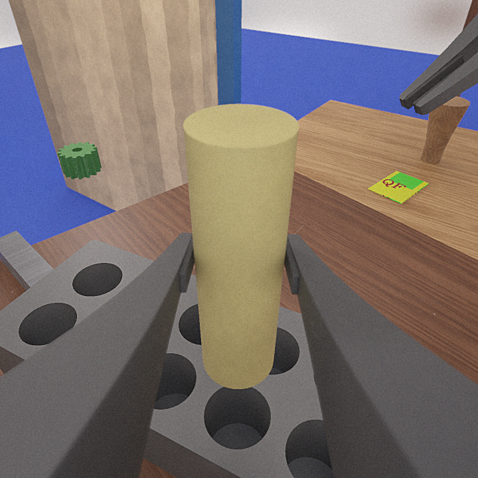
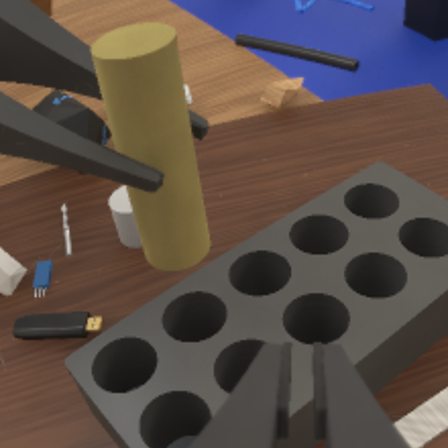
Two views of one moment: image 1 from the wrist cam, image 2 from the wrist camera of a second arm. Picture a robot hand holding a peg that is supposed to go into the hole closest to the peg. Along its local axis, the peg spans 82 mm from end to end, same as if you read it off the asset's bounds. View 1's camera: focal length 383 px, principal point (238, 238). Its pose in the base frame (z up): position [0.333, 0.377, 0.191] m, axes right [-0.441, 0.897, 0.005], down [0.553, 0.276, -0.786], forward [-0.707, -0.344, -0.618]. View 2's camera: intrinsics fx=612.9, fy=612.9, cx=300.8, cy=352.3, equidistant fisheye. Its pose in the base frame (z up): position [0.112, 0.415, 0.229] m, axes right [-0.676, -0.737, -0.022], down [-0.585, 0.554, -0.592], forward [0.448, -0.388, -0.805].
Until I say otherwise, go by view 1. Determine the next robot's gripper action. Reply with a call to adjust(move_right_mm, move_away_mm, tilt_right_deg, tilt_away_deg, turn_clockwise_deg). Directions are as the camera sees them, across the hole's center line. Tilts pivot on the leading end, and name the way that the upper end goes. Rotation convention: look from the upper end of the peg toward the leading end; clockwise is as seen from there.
adjust(-0.2, 0.0, 0, 0, 0)
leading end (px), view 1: (238, 356)
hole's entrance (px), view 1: (237, 414)
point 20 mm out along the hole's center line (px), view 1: (237, 387)
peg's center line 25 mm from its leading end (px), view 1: (238, 307)
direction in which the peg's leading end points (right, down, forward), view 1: [-0.01, 0.79, 0.62]
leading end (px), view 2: (177, 246)
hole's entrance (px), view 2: (194, 316)
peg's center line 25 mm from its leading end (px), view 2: (165, 193)
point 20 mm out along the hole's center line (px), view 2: (186, 283)
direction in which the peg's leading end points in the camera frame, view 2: [0.02, 0.59, 0.81]
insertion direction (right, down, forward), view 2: [0.02, 0.59, 0.81]
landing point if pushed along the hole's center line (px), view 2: (194, 316)
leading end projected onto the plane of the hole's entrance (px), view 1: (237, 414)
